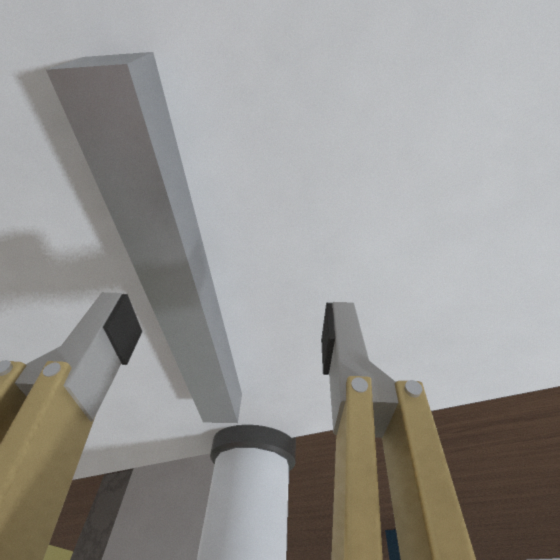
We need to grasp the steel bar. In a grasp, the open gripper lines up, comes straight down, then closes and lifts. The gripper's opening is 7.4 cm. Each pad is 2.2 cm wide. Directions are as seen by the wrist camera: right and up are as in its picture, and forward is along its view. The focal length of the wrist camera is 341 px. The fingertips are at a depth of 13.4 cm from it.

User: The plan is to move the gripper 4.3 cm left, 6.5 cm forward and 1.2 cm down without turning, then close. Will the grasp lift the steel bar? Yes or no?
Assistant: No

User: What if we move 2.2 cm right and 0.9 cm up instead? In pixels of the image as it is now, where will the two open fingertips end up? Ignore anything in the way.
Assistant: (191, 291) and (379, 298)

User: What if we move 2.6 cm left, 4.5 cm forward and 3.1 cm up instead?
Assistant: (123, 246) and (263, 251)

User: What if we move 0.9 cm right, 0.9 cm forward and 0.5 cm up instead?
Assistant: (165, 298) and (341, 305)

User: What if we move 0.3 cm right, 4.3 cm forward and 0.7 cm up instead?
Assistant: (176, 292) and (318, 297)

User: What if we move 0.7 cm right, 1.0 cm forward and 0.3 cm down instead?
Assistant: (163, 316) and (338, 324)

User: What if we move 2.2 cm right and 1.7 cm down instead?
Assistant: (191, 357) and (379, 366)

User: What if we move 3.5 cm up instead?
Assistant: (136, 225) and (324, 231)

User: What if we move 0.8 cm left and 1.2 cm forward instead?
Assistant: (128, 310) and (300, 317)
